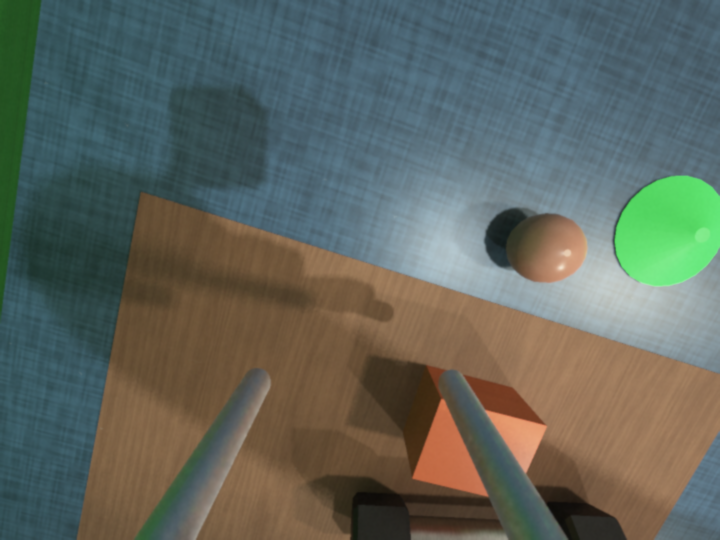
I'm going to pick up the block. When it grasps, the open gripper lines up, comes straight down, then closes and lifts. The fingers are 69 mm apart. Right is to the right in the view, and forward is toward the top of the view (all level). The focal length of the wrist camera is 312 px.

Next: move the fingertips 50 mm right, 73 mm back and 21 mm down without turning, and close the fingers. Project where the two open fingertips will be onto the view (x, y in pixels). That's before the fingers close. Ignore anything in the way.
(384, 486) and (515, 486)

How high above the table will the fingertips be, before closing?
46 mm

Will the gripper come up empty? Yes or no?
Yes

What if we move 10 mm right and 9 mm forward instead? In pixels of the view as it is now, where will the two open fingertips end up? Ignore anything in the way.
(294, 361) and (463, 363)

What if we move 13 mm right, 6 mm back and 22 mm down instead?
(310, 366) and (452, 368)
